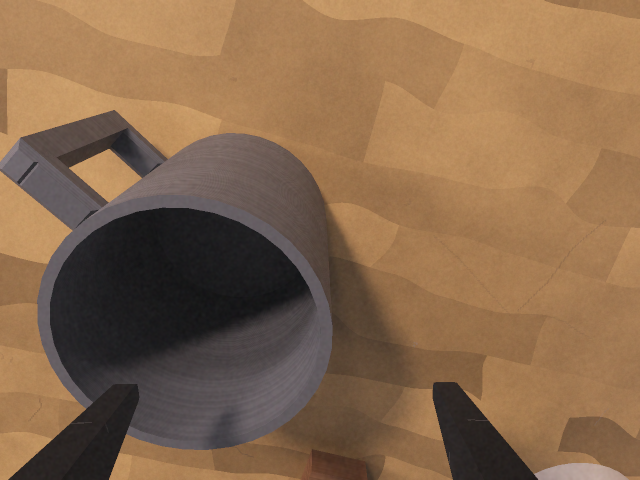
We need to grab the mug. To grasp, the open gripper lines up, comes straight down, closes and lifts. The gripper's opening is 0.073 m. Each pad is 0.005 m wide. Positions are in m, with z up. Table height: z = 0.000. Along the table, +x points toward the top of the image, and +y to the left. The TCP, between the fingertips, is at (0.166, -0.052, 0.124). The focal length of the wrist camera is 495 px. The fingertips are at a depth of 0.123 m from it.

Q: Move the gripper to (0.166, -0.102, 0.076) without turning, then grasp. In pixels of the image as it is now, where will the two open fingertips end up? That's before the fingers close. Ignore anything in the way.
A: (334, 295) and (548, 294)

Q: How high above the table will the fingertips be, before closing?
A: 0.076 m

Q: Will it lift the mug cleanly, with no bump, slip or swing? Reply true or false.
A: false

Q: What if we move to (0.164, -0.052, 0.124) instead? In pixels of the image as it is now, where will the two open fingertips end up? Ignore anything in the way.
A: (139, 396) and (432, 395)

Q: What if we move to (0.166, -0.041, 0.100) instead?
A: (129, 337) and (378, 336)

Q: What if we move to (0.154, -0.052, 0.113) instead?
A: (157, 396) and (420, 395)

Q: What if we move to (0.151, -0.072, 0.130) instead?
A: (218, 451) and (512, 449)

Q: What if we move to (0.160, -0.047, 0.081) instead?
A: (169, 321) and (388, 320)

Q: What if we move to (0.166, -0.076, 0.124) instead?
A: (236, 389) and (529, 388)

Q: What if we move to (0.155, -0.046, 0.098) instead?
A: (152, 361) and (391, 360)
